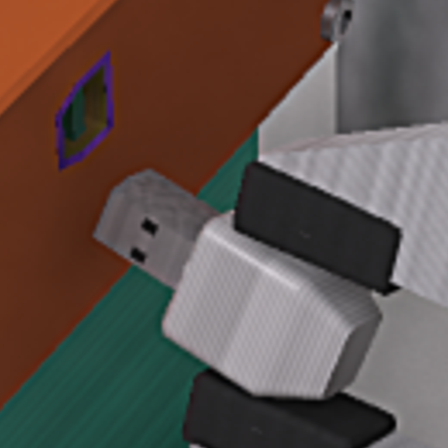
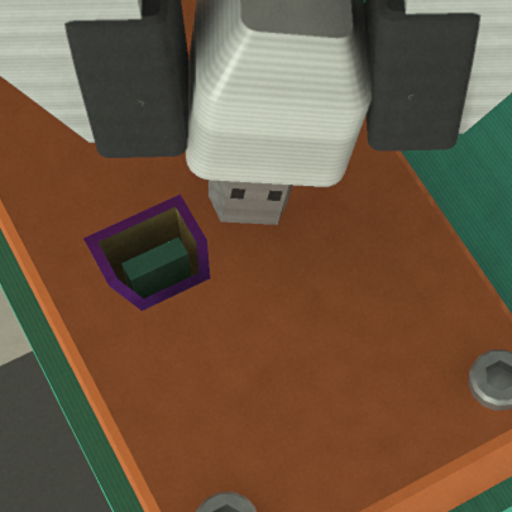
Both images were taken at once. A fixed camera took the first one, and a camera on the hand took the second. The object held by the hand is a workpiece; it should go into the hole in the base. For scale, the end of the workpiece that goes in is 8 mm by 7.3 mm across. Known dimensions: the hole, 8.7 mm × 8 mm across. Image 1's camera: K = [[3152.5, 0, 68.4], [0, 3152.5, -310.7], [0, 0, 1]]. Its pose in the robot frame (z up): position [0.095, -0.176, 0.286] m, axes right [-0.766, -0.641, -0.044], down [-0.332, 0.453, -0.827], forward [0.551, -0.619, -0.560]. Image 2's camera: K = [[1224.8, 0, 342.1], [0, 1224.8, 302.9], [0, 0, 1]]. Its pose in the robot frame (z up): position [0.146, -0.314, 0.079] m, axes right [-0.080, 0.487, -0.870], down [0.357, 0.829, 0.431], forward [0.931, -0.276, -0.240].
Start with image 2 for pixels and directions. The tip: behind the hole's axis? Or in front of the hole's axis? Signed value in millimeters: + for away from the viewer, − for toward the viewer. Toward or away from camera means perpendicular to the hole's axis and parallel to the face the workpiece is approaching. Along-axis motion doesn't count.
+3.4
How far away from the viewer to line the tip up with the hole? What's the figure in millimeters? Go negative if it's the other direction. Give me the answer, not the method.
-3.4
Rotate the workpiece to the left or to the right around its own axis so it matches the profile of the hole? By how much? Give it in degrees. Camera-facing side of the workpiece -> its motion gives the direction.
27° right
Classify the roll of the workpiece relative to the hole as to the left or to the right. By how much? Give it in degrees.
27° left
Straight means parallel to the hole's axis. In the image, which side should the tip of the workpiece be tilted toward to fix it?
Right
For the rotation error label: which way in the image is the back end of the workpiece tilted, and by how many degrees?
Right, 9°
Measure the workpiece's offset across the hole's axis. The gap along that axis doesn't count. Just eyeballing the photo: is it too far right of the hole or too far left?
It's too far right.
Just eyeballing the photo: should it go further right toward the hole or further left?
It should go further left.
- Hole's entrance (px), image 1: (84, 115)
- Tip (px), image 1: (118, 206)
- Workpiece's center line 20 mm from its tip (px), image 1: (271, 304)
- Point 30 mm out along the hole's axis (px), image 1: (332, 221)
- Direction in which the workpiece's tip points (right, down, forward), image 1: [-0.78, -0.44, 0.45]
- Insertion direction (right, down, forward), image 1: [-0.82, -0.29, 0.49]
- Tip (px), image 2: (248, 192)
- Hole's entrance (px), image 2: (154, 254)
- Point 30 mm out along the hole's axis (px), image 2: (113, 76)
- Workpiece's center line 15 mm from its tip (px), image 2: (269, 105)
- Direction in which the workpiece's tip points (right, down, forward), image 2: [-0.19, 0.44, 0.88]
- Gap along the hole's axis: 3.9 mm
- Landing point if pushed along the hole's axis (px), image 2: (249, 212)
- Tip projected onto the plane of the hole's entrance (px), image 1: (87, 192)
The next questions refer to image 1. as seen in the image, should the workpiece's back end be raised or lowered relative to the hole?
it should be raised.
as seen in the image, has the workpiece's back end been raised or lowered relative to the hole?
it's been lowered.
